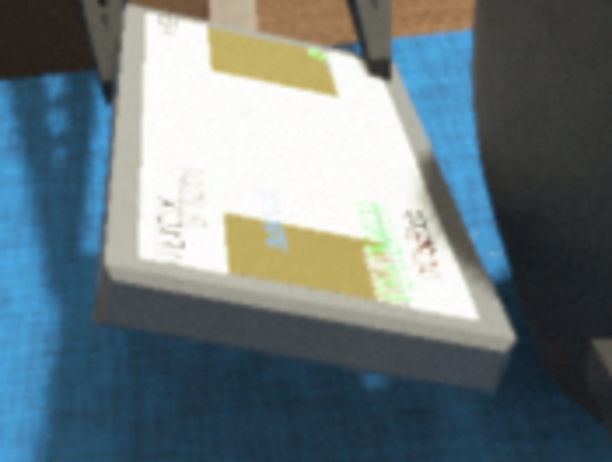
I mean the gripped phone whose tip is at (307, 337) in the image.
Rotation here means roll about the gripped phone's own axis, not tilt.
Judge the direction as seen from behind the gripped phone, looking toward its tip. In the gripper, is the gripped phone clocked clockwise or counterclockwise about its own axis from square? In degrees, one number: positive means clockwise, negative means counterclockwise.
-17
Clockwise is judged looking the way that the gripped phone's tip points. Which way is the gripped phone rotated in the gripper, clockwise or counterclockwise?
counterclockwise
